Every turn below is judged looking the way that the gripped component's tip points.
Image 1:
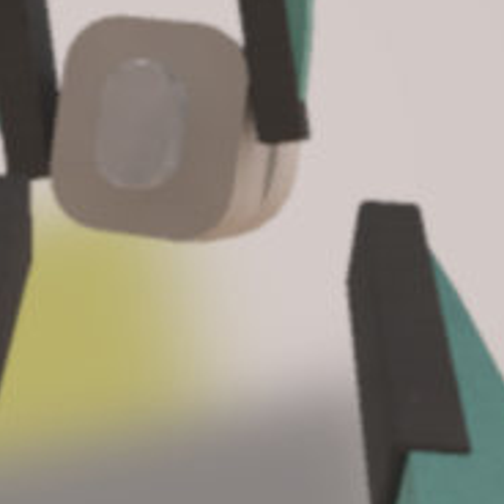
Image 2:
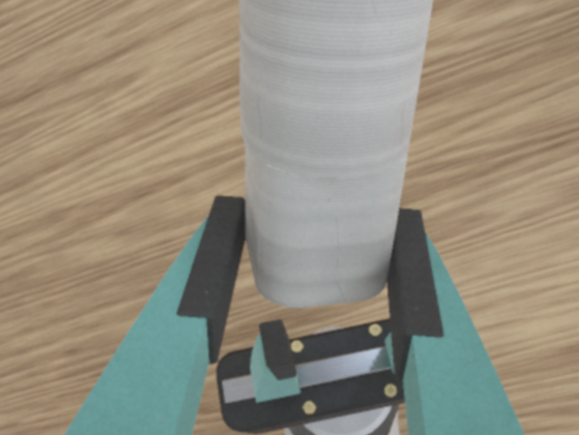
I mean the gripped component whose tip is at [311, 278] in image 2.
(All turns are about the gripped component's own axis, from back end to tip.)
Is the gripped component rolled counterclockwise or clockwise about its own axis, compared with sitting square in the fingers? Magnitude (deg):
counterclockwise, 15 deg
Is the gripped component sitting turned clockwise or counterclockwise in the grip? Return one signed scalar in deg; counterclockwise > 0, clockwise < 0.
15
